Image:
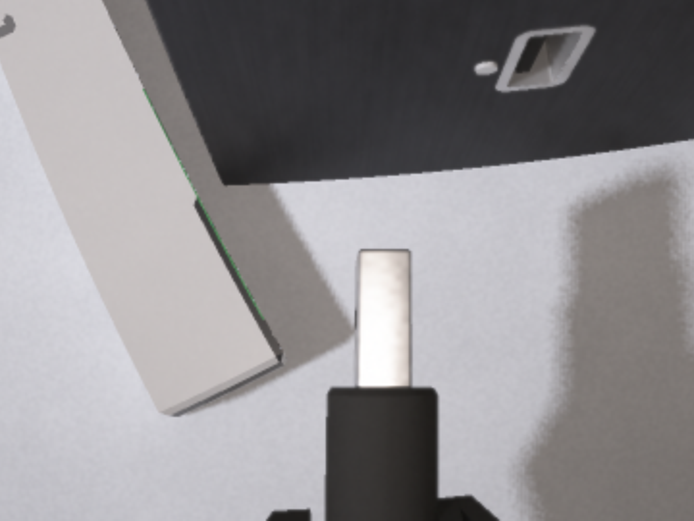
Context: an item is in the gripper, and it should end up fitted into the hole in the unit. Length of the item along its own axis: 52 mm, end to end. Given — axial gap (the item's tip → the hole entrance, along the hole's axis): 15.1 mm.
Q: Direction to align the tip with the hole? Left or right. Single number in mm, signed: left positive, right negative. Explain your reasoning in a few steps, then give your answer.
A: Tip at (381, 256), hole at (542, 60)
Gap along the axis ≈ 15.1 mm
Pushed straight in, it lands at (367, 102)
Its miss has a component of 179.6 px left
Scale that way ≈ 10.85 px/mm
Offset = 179.6 / 10.85 = 16.6 mm
Answer: -16.6

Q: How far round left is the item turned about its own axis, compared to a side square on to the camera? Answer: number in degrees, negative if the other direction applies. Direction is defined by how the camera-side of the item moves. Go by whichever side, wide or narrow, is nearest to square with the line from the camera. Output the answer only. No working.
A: -3

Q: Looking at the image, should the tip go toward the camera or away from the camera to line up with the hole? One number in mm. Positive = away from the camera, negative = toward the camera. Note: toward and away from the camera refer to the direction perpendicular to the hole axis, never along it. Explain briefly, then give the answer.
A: Tip at (381, 256), hole at (542, 60)
Gap along the axis ≈ 15.1 mm
Pushed straight in, it lands at (367, 102)
Its miss has a component of 16.3 px away from the camera
Scale that way ≈ 3.63 px/mm
Offset = 16.3 / 3.63 = 4.5 mm
Answer: -4.5

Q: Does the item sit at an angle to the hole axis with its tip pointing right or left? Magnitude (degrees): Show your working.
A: Tip at (381, 256)
20 mm back along its center line: (380, 475)
If it were straight, that would be at (401, 475)
The difference has a component of 22.2 px left
At about 11.77 px/mm, that's 22.2 / 11.77 = 1.9 mm
Its tail end leans asin(1.9 / 20) = 5° that way, so its tip points right
Answer: right, 5°

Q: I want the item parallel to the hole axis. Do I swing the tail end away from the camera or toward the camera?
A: toward

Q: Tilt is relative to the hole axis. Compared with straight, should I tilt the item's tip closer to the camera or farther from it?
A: Farther from the camera.
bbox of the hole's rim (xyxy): [505, 30, 583, 87]
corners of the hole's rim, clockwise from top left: (528, 36), (583, 30), (554, 82), (505, 87)
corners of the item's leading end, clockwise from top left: (357, 248), (412, 248), (402, 264), (355, 264)
